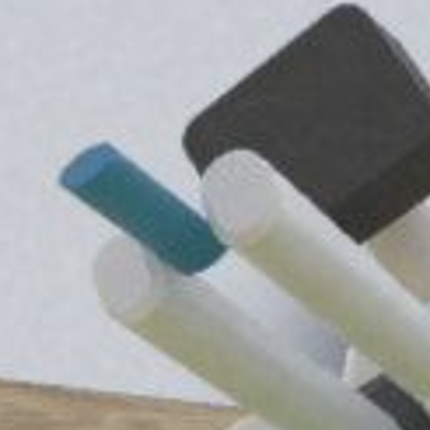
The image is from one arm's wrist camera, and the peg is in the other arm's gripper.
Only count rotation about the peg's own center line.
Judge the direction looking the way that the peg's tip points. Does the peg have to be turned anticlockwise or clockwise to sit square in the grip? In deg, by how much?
5° clockwise
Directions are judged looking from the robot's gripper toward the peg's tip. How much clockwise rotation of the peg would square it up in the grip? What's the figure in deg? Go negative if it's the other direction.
5
